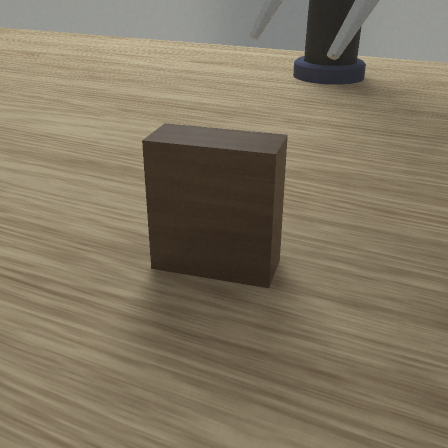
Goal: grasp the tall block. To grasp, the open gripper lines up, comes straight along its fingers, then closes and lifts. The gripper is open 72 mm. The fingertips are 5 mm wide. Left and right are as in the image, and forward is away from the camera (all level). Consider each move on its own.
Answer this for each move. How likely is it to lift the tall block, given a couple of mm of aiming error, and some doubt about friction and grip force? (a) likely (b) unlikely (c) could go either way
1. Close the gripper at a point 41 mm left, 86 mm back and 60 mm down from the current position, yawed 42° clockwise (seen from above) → a
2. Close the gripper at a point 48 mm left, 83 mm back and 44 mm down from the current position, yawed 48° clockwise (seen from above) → a
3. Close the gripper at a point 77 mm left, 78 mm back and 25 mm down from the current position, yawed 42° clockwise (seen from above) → b
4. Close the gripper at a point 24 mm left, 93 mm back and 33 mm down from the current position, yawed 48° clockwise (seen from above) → a
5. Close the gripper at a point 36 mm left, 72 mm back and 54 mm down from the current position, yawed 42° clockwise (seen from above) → a
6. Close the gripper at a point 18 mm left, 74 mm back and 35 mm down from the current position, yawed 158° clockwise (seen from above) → b
